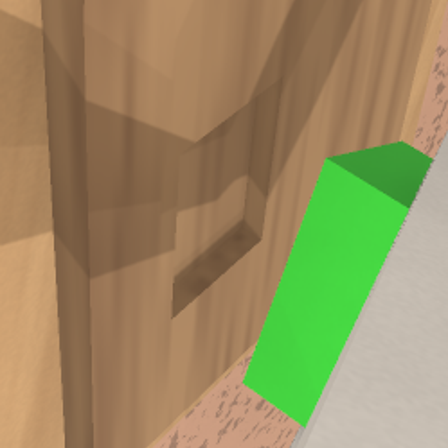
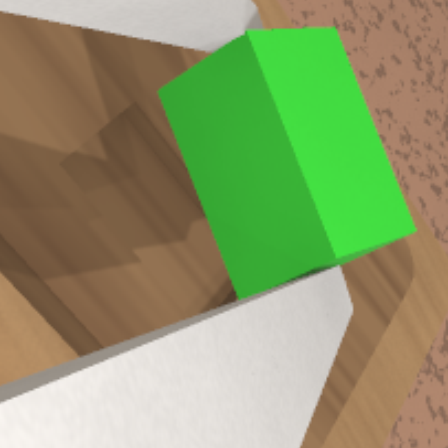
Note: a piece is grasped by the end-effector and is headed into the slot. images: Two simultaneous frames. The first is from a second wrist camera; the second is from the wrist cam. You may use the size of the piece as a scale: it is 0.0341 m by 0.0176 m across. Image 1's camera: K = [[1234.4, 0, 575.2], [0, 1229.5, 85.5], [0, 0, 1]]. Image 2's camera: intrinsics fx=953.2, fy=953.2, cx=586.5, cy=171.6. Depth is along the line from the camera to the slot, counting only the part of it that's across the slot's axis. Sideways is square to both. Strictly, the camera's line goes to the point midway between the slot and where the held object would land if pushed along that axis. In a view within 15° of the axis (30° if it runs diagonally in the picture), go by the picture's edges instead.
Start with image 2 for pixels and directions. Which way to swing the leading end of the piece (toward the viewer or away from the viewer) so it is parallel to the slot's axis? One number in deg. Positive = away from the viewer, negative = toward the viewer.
-6
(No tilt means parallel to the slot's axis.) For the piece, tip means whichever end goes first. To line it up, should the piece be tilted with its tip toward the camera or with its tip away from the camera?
Tilt it 6° with its tip toward the camera.
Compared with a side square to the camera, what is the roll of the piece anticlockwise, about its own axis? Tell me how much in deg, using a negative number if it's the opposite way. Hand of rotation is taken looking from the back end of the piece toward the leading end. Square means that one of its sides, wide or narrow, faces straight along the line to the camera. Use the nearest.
-13
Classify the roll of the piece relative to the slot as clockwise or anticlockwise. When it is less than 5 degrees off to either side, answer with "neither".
Clockwise
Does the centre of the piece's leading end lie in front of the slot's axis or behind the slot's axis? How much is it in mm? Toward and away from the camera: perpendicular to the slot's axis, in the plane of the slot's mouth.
Behind, 1 mm
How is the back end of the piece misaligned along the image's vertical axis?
Tilted up
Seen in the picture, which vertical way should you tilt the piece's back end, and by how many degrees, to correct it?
Down, 6°
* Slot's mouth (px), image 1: [225, 201]
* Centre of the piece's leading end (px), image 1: [323, 259]
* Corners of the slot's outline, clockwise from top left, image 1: [180, 154], [283, 76], [261, 239], [171, 320]
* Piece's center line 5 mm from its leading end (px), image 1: [352, 277]
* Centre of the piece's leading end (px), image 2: [244, 186]
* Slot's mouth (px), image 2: [170, 219]
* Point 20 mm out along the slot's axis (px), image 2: [260, 185]
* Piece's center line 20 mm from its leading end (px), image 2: [328, 140]
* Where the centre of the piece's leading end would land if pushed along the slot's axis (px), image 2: [171, 213]
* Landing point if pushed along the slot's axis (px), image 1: [229, 195]
